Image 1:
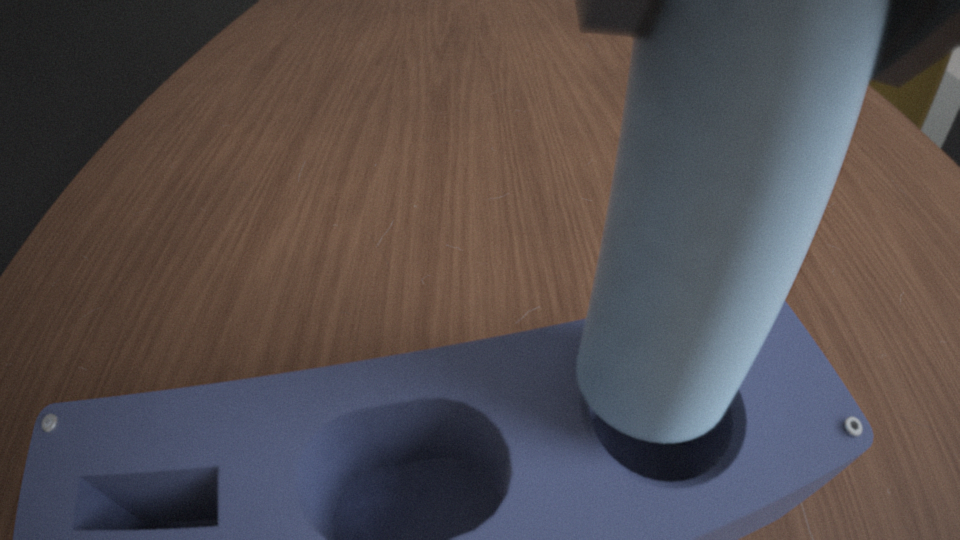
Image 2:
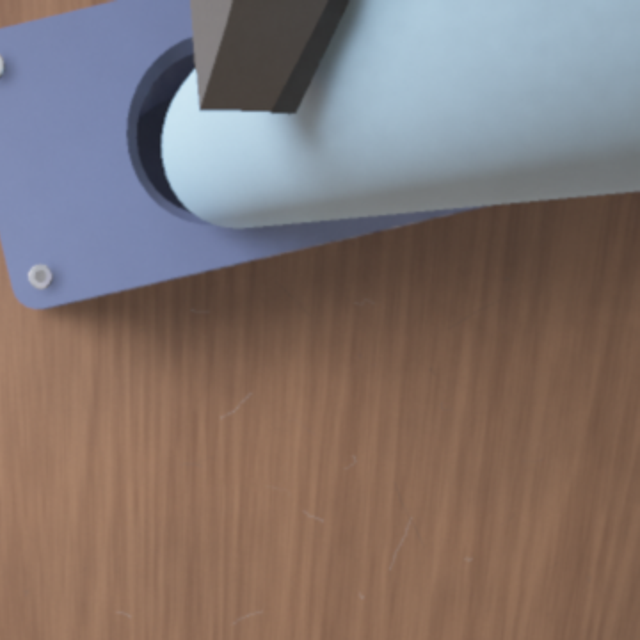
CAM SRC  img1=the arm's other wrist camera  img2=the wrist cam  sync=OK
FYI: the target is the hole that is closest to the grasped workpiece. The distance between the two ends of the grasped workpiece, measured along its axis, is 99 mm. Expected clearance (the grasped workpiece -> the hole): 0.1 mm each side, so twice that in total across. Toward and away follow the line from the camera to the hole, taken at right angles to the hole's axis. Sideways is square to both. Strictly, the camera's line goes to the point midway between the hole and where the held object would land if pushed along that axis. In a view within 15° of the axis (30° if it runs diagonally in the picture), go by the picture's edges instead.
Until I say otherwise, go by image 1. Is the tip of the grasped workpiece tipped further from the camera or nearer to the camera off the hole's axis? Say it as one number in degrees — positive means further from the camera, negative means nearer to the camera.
-5
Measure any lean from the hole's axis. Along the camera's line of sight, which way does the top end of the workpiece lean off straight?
Away from the camera
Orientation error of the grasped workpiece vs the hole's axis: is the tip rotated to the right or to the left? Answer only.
right
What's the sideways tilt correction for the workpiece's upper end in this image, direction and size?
Right, 3°
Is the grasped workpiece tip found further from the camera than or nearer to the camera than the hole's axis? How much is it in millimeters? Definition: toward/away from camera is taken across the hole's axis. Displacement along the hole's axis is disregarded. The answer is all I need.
further, 0.6 mm
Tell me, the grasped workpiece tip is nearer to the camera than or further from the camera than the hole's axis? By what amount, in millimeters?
further, 0.6 mm
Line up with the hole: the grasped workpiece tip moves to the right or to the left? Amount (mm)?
right, 4.6 mm
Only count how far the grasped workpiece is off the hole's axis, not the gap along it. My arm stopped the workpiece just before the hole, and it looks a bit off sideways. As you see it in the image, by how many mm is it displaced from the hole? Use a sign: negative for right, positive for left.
+4.6 mm
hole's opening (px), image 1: [667, 406]
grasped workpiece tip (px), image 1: [654, 375]
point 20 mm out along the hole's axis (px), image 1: [705, 336]
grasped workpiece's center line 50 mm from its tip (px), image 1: [744, 85]
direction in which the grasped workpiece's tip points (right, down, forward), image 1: [-0.02, 0.78, 0.63]
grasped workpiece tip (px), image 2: [243, 142]
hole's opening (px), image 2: [216, 131]
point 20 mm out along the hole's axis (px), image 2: [253, 90]
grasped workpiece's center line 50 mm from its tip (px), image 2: [409, 51]
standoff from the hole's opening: 5.4 mm
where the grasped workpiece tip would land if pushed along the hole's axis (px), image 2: [234, 150]
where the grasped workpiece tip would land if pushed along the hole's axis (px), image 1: [646, 392]
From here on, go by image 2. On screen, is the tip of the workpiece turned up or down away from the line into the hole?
up
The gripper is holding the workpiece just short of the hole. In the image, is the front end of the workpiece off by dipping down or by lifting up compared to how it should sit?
up
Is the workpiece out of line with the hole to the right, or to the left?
right
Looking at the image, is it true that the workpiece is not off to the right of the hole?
No
